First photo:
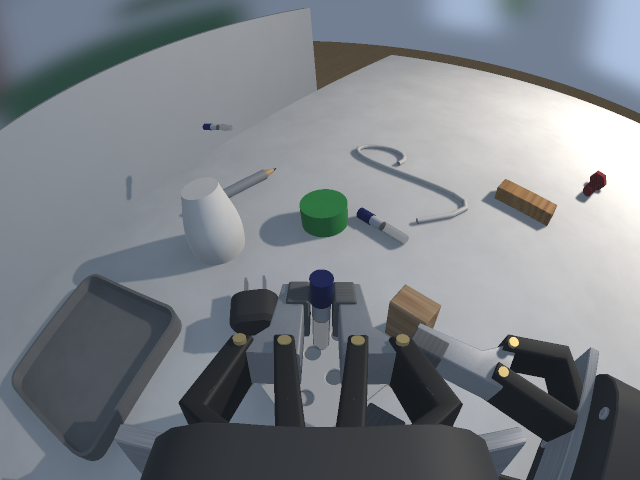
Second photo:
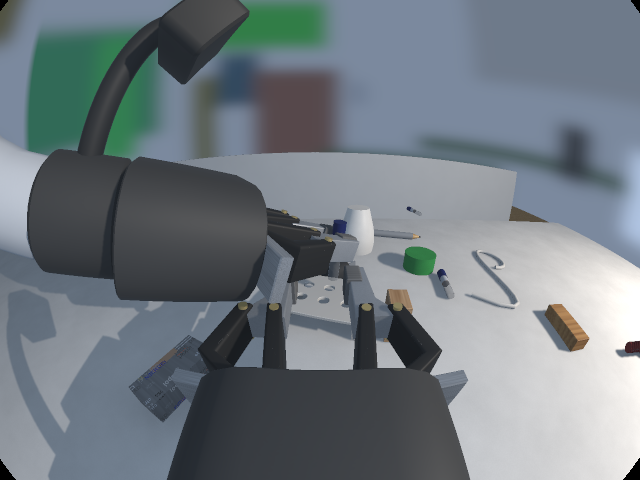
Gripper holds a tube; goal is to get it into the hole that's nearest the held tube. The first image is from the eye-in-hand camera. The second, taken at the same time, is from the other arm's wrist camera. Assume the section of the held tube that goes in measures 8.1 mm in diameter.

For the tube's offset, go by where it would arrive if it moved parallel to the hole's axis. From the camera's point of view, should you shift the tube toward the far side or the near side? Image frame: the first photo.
The far side
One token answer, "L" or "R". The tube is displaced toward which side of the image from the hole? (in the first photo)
R
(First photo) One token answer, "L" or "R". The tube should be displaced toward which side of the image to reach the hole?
L
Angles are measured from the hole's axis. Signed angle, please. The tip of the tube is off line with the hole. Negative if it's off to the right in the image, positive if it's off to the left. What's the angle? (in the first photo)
5°
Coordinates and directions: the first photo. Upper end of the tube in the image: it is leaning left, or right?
right
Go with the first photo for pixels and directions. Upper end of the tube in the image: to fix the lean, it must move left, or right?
left
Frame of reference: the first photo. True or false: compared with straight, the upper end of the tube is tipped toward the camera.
False
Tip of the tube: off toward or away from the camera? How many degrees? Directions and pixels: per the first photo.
Toward, 2°
